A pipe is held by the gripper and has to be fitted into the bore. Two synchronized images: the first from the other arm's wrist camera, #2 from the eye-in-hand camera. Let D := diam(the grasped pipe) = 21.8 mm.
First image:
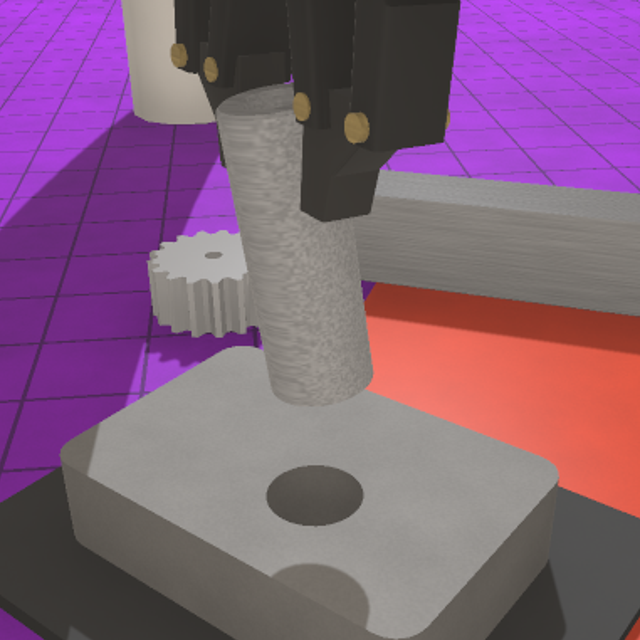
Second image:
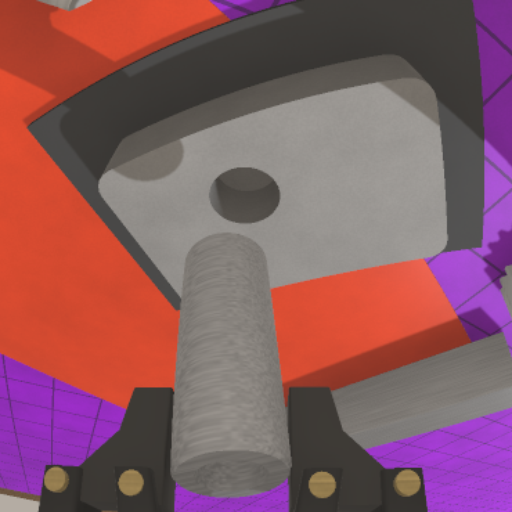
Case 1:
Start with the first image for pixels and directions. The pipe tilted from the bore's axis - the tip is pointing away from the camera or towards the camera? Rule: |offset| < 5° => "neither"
neither
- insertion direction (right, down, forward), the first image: [0.02, 0.87, 0.50]

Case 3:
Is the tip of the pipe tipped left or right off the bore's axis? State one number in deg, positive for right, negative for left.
8
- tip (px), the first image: [322, 378]

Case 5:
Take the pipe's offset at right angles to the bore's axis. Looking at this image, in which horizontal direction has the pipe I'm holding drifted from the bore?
To the right.

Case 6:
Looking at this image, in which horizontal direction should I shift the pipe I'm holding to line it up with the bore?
To the left.
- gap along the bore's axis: 33 mm
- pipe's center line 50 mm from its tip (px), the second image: [229, 430]
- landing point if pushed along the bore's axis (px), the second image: [232, 197]
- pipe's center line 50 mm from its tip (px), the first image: [282, 149]
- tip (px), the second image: [225, 266]
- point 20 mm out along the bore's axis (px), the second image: [242, 234]

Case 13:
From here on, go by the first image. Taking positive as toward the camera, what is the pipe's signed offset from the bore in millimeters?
+3 mm

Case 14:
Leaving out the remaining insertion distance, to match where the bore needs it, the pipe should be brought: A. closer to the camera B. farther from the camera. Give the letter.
B
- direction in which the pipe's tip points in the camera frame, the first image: [0.15, 0.86, 0.48]
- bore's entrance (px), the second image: [244, 196]
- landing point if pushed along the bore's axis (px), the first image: [324, 502]
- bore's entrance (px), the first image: [314, 494]

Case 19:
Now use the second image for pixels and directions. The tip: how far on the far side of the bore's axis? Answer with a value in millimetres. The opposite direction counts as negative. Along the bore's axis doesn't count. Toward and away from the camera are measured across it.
1
